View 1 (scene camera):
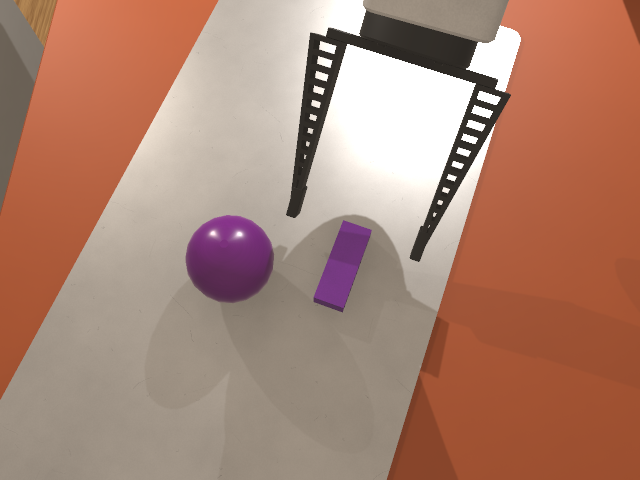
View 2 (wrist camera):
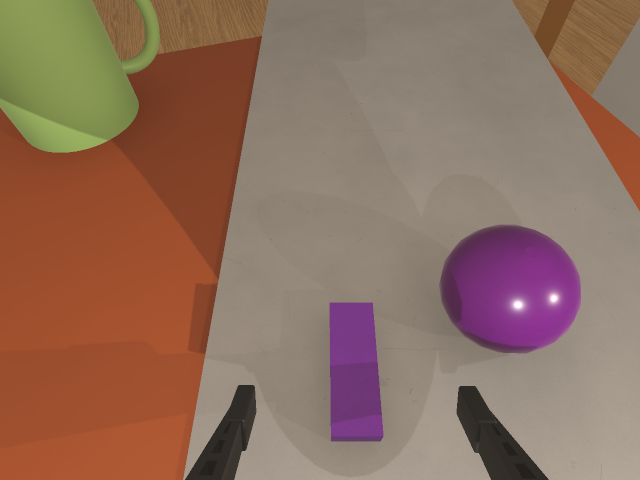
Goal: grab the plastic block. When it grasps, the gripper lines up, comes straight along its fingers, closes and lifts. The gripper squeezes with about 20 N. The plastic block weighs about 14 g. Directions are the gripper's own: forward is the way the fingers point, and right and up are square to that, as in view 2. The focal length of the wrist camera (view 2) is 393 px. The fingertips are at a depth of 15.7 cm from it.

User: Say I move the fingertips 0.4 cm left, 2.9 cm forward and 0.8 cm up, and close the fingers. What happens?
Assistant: It's held firmly, and lifts cleanly.

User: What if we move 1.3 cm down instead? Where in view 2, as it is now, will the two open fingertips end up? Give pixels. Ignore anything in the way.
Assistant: (257, 426) and (454, 427)
